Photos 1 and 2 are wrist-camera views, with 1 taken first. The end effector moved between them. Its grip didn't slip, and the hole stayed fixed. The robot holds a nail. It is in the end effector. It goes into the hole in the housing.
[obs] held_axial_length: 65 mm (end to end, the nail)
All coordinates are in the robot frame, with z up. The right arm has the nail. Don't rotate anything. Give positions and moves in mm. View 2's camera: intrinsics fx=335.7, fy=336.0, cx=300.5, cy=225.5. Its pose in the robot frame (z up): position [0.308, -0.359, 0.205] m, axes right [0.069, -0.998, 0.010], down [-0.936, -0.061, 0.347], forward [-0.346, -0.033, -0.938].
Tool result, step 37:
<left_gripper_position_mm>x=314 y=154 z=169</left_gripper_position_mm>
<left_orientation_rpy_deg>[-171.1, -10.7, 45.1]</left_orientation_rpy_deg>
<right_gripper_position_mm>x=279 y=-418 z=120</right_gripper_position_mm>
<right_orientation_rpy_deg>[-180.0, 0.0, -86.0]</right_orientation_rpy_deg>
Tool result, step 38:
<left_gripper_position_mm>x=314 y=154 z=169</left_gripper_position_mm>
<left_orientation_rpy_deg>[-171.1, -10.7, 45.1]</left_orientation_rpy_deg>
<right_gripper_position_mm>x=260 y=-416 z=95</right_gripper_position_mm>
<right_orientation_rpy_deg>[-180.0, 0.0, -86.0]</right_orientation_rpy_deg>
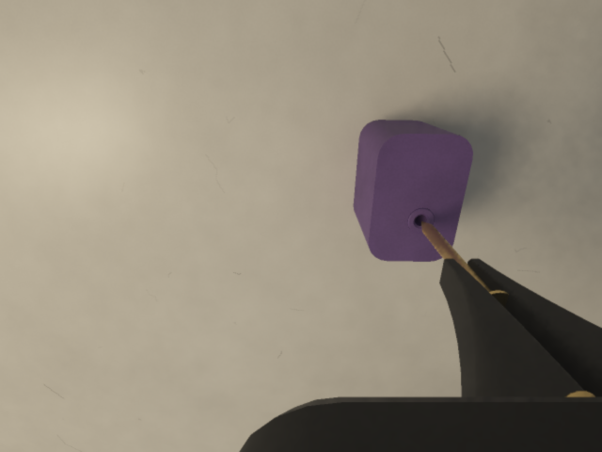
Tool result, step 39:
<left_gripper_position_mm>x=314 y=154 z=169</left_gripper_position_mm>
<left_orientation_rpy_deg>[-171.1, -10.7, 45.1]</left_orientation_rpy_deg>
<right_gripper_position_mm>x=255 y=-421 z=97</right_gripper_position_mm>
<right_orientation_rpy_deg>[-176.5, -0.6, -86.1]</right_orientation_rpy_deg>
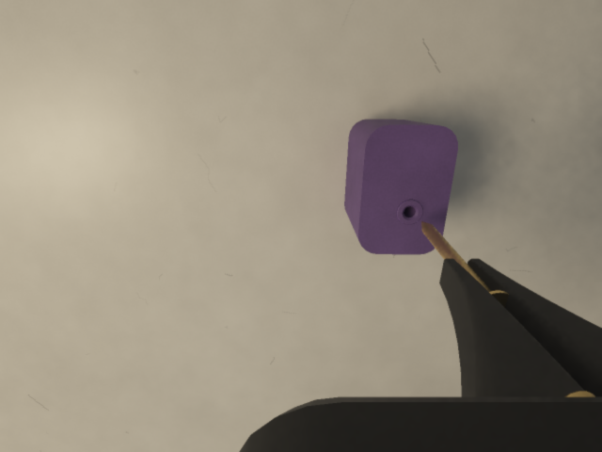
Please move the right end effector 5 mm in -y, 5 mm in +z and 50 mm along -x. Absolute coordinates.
x=205 y=-426 z=102
